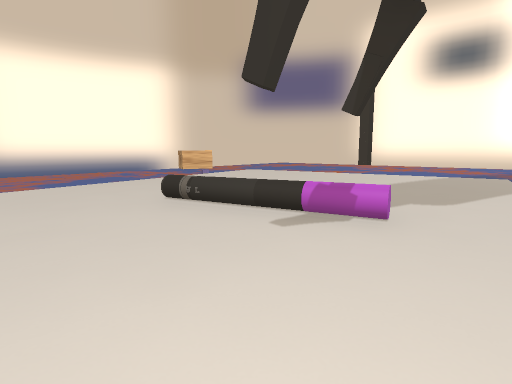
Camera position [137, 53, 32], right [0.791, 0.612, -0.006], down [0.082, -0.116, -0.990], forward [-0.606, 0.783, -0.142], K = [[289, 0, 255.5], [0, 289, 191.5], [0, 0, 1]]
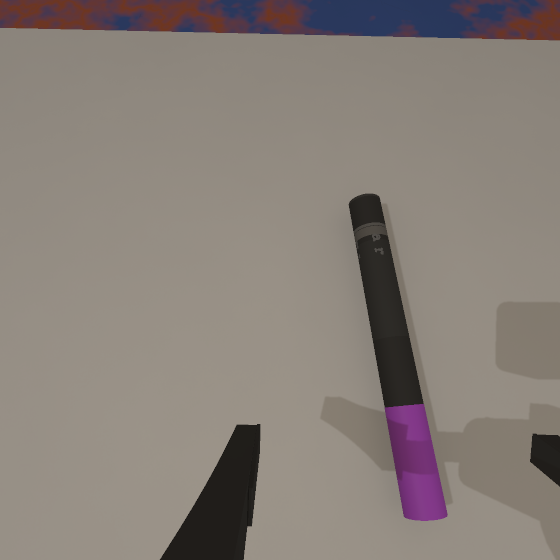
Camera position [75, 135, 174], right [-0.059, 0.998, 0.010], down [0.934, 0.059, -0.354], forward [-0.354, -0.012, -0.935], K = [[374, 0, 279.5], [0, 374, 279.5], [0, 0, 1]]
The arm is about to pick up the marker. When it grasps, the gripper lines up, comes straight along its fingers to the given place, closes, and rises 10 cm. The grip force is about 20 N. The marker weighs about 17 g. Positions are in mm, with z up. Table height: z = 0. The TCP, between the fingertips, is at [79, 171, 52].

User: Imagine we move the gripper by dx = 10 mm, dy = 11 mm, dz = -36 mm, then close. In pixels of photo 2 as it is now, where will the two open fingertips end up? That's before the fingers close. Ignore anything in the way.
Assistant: [291, 463] and [504, 470]

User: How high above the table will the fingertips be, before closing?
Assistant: 16 mm

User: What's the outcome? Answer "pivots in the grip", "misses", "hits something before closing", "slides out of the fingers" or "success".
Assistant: slides out of the fingers

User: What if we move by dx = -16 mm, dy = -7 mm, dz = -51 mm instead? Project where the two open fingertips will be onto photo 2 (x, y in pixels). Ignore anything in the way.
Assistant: [252, 392] and [434, 398]

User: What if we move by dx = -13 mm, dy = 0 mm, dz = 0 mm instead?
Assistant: [263, 393] and [523, 402]

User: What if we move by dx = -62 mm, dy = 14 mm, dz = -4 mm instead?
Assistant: [311, 257] and [532, 265]
